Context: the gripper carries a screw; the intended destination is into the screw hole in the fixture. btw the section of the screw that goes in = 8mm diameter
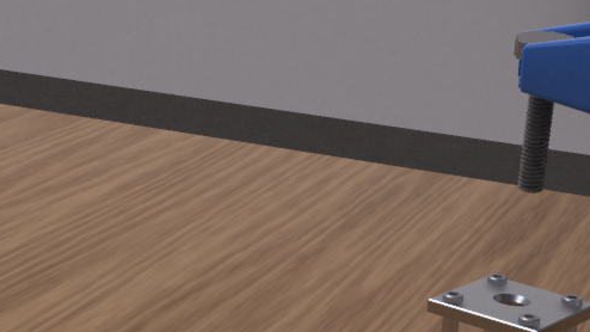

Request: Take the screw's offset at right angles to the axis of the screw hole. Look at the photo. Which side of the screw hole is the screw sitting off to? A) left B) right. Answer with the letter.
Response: B
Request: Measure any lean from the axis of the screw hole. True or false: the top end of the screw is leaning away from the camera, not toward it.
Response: False
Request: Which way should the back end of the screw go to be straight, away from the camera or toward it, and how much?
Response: Away from the camera, 9 degrees.
